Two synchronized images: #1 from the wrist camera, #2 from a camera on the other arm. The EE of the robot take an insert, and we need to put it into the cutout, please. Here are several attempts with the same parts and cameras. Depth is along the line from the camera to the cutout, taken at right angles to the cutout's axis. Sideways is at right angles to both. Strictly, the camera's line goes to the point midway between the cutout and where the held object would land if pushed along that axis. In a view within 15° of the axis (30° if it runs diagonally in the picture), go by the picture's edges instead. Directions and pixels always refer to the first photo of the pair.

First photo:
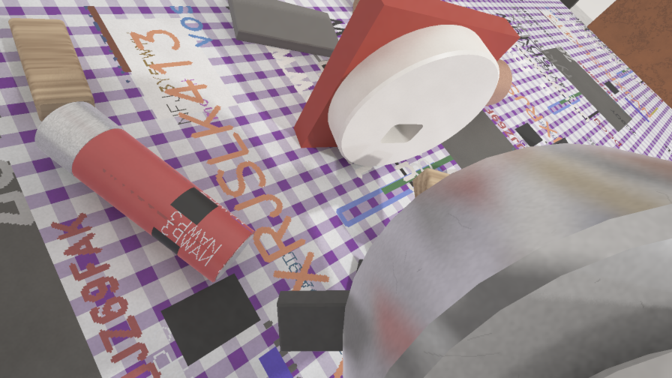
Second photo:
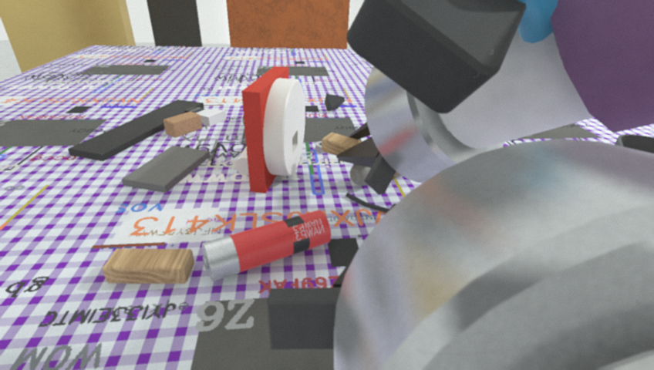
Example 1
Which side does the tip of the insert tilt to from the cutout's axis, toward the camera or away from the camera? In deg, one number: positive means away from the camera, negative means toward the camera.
+15
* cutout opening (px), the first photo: (401, 133)
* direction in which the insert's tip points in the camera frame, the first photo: [0.00, -0.85, 0.52]

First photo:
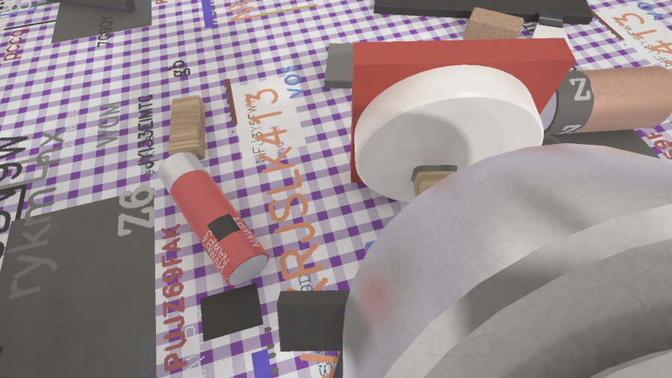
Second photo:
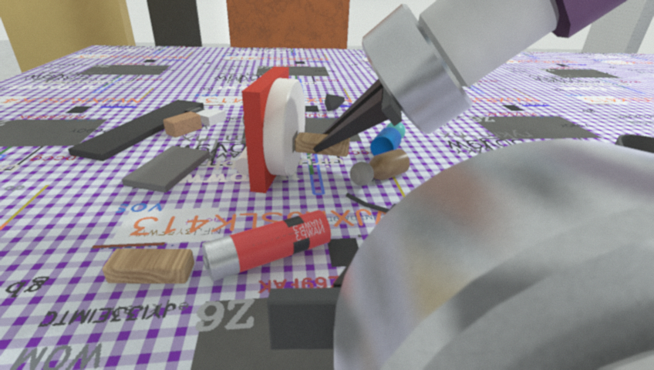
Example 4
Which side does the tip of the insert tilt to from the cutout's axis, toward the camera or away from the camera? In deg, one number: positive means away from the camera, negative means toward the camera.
0
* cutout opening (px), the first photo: (433, 174)
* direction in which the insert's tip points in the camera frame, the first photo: [0.00, -0.85, 0.52]
